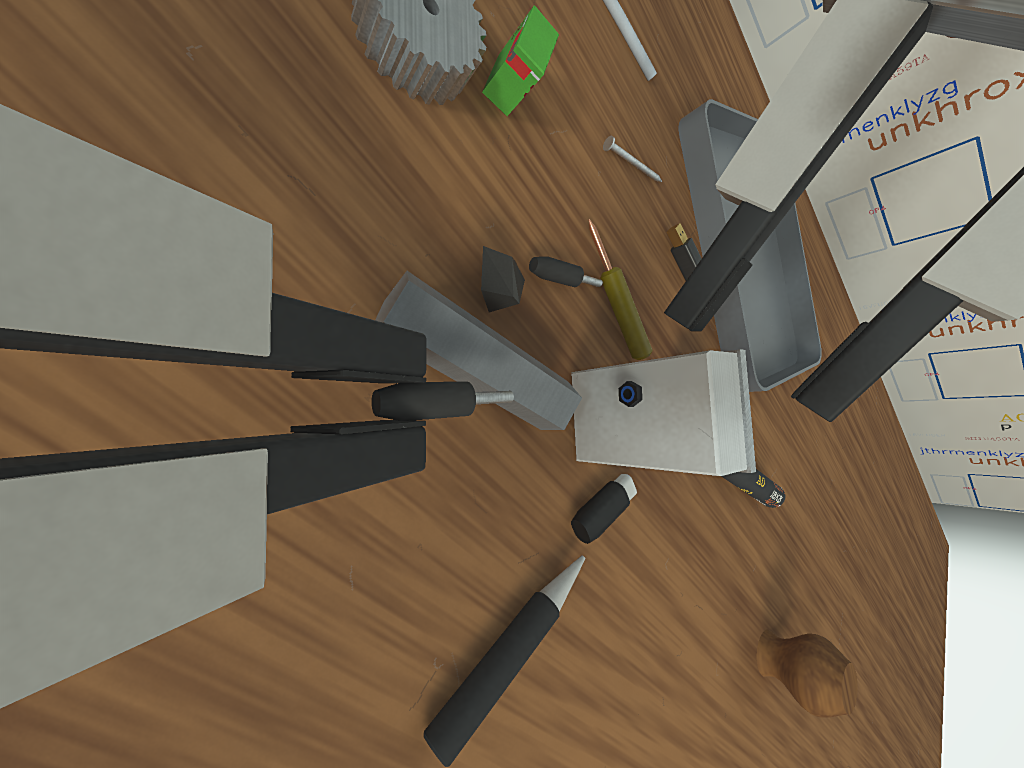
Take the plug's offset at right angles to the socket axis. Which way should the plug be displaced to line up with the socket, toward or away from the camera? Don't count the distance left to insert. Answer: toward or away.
toward
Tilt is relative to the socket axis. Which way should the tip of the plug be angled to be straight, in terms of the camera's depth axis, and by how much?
Toward the camera, 3°
